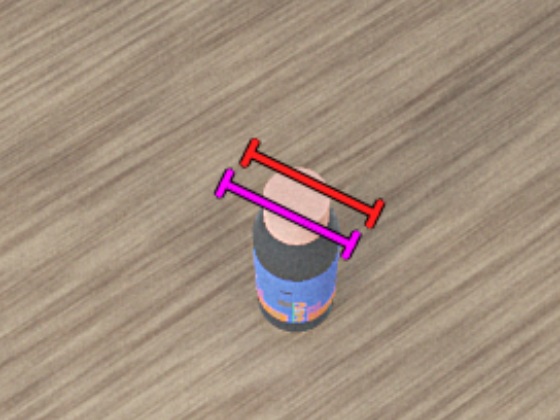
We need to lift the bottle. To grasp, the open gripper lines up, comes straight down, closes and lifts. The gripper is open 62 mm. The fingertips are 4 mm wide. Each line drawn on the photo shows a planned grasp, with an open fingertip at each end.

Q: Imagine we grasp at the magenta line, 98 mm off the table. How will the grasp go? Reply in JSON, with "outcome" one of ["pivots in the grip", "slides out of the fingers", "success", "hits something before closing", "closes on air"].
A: {"outcome": "success"}
